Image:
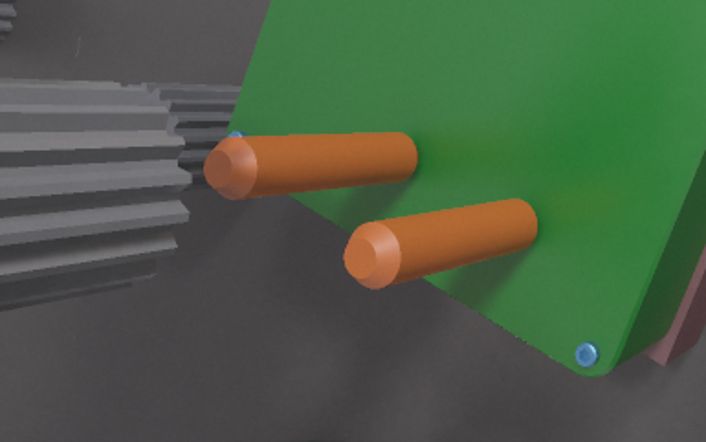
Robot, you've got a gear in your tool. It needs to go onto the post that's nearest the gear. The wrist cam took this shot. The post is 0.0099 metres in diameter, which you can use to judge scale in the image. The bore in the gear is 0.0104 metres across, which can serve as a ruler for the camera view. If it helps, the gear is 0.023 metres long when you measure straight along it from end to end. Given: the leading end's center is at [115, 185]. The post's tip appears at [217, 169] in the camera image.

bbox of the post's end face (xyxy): [203, 150, 232, 188]
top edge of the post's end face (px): [216, 150]
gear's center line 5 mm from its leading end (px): [62, 189]
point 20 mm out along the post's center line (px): [23, 182]
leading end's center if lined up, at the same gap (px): [110, 176]
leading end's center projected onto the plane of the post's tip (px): [222, 176]

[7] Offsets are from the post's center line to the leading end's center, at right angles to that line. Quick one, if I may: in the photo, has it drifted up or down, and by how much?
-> Down, 1.2 mm

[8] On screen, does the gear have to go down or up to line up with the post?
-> Up

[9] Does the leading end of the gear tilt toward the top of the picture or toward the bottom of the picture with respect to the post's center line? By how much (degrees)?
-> 0°

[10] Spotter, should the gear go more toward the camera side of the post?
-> No

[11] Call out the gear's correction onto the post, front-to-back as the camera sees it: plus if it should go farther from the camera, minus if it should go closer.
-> +0.8 mm
